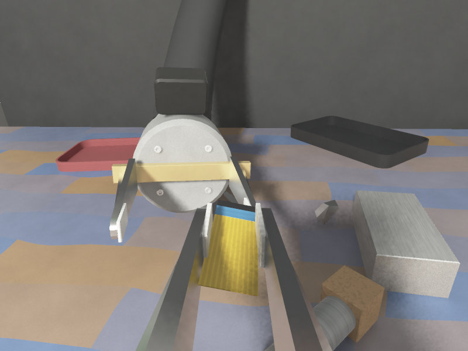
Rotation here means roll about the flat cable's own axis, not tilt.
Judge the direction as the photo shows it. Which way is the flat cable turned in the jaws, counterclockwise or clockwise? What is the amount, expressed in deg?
clockwise, 10.4 deg
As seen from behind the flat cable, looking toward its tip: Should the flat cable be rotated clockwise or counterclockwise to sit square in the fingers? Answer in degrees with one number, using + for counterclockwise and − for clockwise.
10.4
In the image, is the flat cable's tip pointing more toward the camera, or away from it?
away
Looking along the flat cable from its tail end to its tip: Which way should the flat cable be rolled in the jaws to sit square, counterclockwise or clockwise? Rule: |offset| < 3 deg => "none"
counterclockwise
